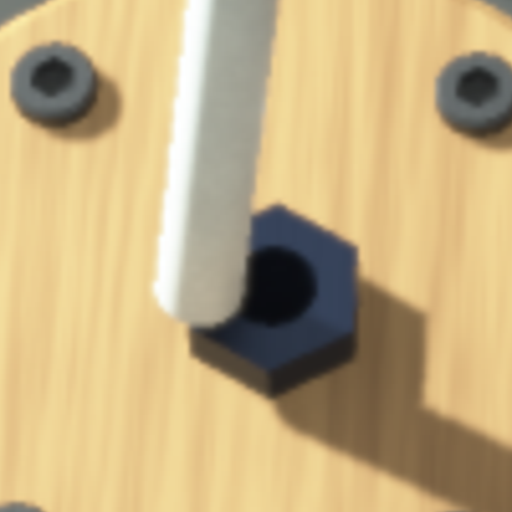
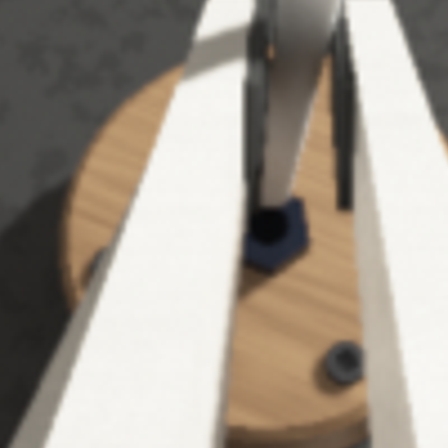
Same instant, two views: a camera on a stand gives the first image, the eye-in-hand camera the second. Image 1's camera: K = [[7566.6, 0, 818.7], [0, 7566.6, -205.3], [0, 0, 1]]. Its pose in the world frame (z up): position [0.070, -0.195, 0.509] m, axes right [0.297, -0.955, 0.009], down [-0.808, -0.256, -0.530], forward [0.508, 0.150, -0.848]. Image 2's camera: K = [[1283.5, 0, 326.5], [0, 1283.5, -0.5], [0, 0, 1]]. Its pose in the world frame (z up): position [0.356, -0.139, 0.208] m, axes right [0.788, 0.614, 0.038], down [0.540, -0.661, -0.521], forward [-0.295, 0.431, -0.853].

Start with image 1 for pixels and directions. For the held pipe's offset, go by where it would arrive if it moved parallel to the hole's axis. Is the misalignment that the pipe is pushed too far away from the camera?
No

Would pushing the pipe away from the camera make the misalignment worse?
No

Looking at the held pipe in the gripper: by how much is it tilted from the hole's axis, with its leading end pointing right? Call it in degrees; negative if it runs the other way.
-8

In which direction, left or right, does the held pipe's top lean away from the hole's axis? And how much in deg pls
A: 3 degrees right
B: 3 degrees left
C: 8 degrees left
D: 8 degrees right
D

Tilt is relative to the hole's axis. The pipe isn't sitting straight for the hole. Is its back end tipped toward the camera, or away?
Away

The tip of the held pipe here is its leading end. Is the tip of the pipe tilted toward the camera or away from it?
toward

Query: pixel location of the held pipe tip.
(199, 290)

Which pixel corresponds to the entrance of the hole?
(272, 286)

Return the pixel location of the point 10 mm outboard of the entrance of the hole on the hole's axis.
(265, 220)

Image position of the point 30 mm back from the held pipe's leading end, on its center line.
(228, 49)

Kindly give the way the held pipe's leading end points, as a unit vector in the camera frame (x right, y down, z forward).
[-0.13, 0.61, 0.78]

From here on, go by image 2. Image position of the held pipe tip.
(271, 187)

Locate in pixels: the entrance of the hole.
(268, 225)

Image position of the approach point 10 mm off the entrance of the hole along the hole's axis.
(268, 199)

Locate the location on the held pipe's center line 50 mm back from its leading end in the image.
(292, 81)

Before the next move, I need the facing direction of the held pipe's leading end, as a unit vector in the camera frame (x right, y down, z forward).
[-0.09, 0.38, 0.92]

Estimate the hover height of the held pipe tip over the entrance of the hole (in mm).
2.2 mm

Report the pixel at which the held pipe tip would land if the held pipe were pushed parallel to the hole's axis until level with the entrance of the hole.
(271, 192)

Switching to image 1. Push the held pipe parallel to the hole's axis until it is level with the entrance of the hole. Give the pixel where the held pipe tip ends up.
(201, 304)

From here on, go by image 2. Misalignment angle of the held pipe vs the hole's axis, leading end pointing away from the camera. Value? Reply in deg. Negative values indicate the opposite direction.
9

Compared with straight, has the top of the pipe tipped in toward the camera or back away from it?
It has tipped 9 degrees in toward the camera.
